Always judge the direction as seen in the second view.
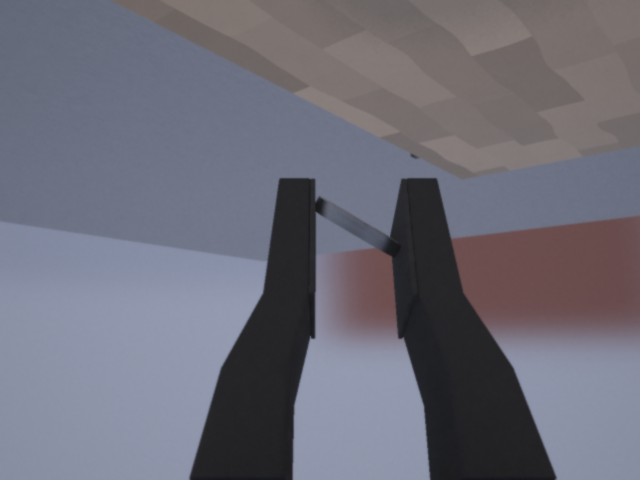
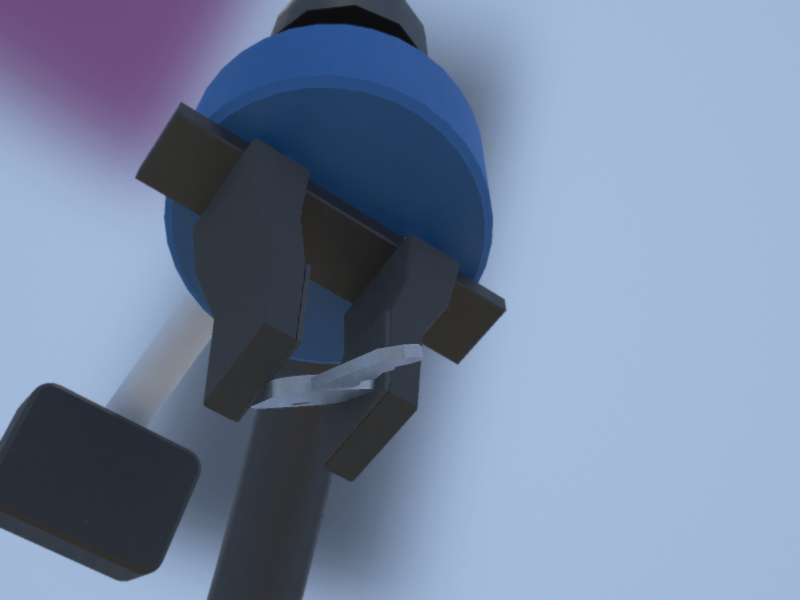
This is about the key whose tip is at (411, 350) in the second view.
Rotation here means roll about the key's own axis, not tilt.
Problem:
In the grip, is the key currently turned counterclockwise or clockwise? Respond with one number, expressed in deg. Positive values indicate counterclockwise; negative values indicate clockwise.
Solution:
30

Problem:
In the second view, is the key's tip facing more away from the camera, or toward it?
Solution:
Toward
